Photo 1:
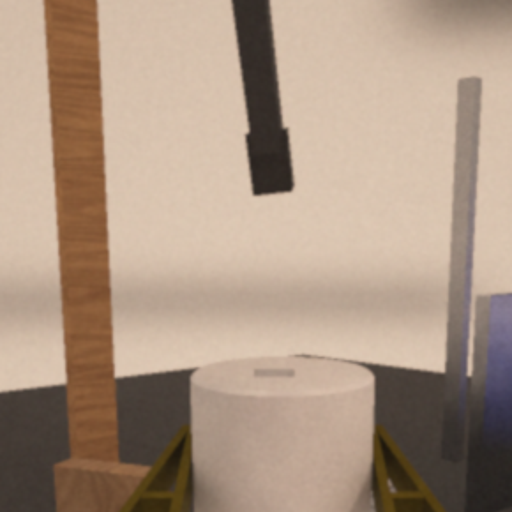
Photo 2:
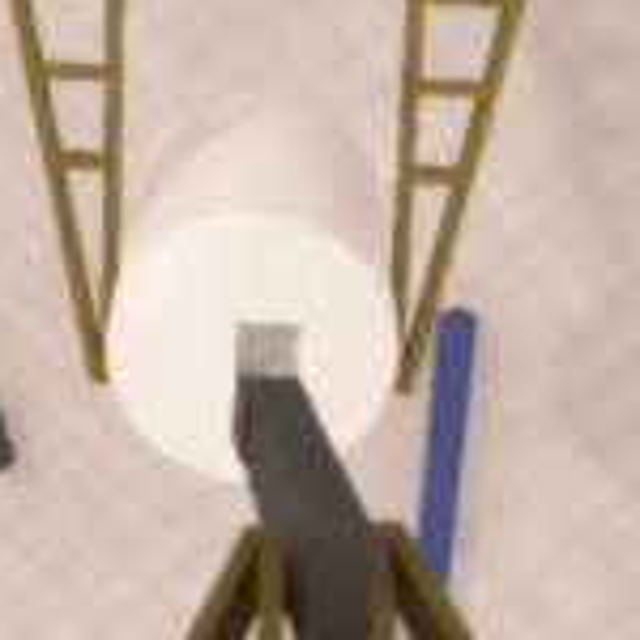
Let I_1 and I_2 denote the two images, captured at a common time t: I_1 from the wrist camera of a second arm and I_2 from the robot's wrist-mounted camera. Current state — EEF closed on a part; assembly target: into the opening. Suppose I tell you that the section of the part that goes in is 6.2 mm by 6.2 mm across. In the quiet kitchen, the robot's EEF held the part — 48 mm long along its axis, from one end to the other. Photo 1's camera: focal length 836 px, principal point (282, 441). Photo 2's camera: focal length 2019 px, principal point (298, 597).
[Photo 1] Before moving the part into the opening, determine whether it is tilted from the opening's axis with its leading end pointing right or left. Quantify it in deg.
7° right
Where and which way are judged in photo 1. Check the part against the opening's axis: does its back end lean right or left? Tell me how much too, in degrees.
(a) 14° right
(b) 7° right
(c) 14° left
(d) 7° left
d
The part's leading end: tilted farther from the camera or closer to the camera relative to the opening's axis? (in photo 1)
Farther
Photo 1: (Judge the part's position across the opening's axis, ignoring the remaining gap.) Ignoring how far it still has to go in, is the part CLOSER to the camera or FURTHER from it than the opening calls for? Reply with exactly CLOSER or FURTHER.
CLOSER
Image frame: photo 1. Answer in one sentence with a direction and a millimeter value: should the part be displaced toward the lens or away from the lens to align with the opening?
It should be displaced 7 mm away from the lens.
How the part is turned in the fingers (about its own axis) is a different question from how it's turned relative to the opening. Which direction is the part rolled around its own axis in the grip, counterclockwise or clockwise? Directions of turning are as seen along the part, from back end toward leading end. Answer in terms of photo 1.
Clockwise
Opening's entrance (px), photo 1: (273, 372)
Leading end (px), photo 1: (274, 191)
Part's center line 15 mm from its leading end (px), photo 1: (261, 88)
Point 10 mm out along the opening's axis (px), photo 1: (273, 315)
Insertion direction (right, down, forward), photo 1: [0.00, 0.96, 0.27]
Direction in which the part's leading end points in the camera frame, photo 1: [0.12, 0.92, 0.38]
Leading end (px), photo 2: (264, 404)
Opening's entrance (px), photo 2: (266, 352)
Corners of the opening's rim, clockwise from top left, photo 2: (235, 320), (300, 323), (297, 383), (233, 380)
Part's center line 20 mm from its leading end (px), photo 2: (291, 475)
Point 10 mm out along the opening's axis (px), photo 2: (266, 389)
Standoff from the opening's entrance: 30 mm
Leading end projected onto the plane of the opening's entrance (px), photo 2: (266, 289)
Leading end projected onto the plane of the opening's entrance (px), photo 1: (274, 381)
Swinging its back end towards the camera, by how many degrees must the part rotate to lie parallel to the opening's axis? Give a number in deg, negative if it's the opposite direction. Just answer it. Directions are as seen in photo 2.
-7
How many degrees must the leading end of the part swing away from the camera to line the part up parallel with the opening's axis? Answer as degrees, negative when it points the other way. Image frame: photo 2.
-7
